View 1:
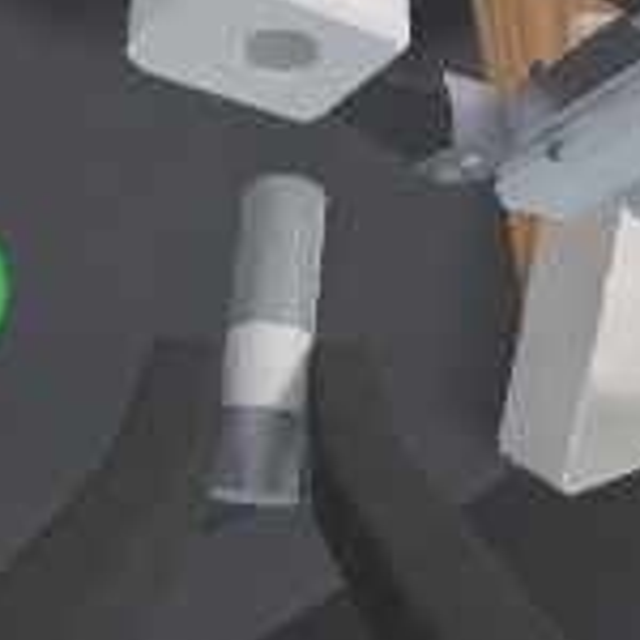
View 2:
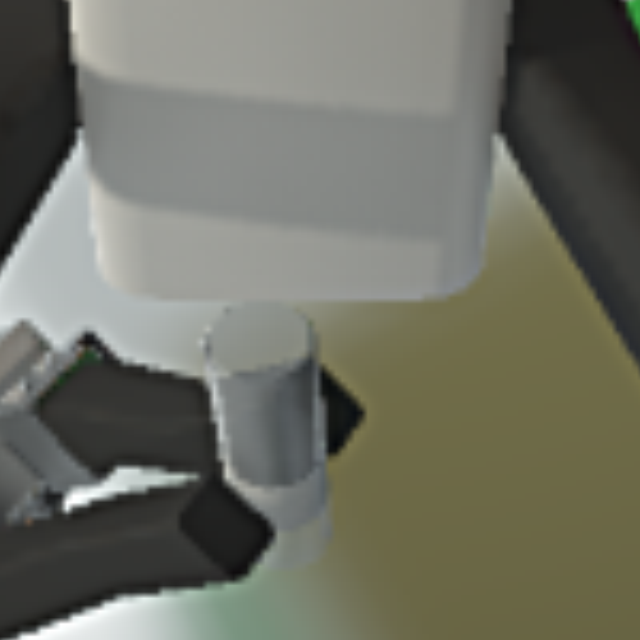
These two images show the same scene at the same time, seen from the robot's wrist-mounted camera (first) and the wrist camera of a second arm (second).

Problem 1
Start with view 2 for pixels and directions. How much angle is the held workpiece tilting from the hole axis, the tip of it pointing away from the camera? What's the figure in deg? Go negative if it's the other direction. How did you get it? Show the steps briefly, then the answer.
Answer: Tip at [259, 339]
30 mm back along its center line: [276, 474]
If it were straight, that would be at [262, 490]
The difference has a component of 15.4 px further from the camera
At about 6.71 px/mm, that's 15.4 / 6.71 = 2.3 mm
Its tail end leans asin(2.3 / 30) = 4° that way, so its tip points nearer to the camera
Answer: -4
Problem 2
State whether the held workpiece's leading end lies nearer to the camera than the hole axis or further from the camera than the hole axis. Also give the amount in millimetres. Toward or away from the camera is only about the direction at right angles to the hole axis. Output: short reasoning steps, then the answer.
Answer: View 2: tip at [259, 339], hole at [272, 169]
View 1: tip at [286, 191], hole at [280, 54]
Let g be the gap along the axis, d the offset away from view 2's camera, and s the offset to the right in view 2
s ≈ -1.6 mm
In view 2 it looks 18.3 mm out along the axis: 0.71 g - 0.7 d - 0.01 s = 18.3
In view 1 it looks 1.1 mm across the axis (right is positive): -0.84 d - 0.54 s = 1.1
Solving: g = 25.5 mm, d = -0.3 mm
Answer: Nearer, 0.3 mm
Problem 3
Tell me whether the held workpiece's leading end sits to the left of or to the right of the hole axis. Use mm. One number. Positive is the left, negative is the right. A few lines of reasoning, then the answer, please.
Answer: Tip at [259, 339], hole at [272, 169]
Gap along the axis ≈ 25.5 mm
Pushed straight in, it lands at [255, 172]
Its miss has a component of 17.4 px to the left
Scale that way ≈ 10.87 px/mm
Offset = 17.4 / 10.87 = 1.6 mm
Answer: +1.6
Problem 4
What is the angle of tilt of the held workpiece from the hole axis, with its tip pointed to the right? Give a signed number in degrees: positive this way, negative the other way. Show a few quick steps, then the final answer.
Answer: Tip at [259, 339]
30 mm back along its center line: [276, 474]
If it were straight, that would be at [262, 490]
The difference has a component of 14.5 px to the right
At about 8.64 px/mm, that's 14.5 / 8.64 = 1.7 mm
Its tail end leans asin(1.7 / 30) = 3° that way, so its tip points to the left
Answer: -3
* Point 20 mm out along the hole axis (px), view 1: [279, 162]
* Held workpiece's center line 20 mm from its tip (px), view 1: [272, 317]
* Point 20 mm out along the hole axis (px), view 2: [274, 304]
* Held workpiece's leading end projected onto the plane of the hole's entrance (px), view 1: [287, 50]
